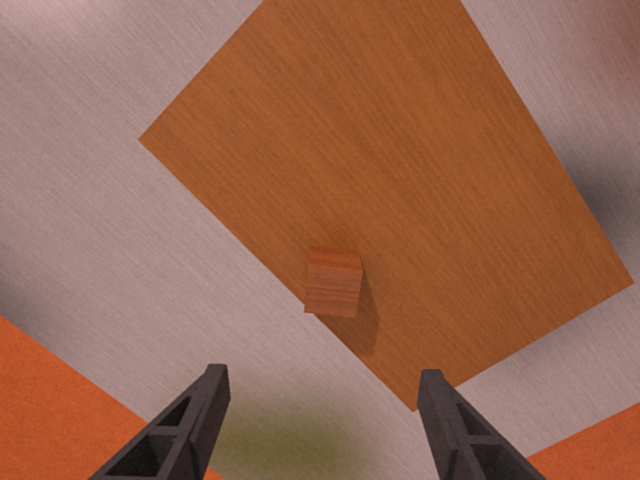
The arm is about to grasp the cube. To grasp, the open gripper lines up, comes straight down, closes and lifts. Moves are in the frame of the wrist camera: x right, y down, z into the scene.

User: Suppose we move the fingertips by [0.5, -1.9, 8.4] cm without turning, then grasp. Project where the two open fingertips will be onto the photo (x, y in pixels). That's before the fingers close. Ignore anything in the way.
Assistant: [273, 296] and [388, 299]

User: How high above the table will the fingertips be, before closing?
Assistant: 4.1 cm

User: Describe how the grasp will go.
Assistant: The fingers miss it, and close on air.

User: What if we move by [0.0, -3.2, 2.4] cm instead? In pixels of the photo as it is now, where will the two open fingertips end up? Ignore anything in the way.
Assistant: [243, 289] and [403, 293]

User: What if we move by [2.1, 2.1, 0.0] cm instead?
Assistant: [284, 436] and [474, 441]

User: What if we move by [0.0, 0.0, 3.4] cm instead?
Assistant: [248, 352] and [398, 356]

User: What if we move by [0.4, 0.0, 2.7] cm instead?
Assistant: [253, 357] and [409, 361]
